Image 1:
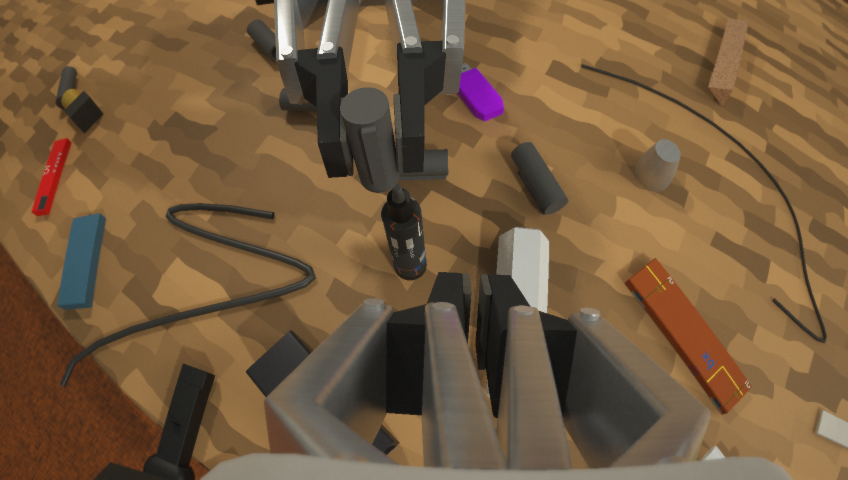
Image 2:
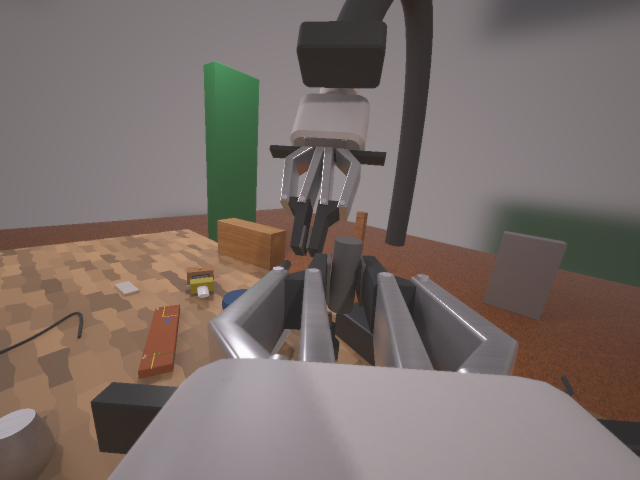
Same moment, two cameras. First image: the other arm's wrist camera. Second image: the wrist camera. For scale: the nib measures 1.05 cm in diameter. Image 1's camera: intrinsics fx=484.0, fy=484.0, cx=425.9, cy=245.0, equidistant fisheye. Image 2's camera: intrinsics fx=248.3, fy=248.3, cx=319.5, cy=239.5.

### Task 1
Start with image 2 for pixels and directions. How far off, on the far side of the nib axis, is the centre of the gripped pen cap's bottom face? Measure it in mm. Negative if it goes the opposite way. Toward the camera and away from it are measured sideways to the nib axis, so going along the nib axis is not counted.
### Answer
-1.7
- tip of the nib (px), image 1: [396, 187]
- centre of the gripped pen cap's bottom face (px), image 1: [379, 176]
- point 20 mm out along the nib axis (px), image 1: [391, 157]
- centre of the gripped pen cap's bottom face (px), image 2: [340, 307]
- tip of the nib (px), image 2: [329, 312]
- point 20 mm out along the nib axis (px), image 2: [332, 282]
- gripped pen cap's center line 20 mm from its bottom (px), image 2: [344, 275]
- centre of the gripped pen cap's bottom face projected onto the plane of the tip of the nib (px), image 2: [339, 315]
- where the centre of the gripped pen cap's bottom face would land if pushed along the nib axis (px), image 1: [381, 183]
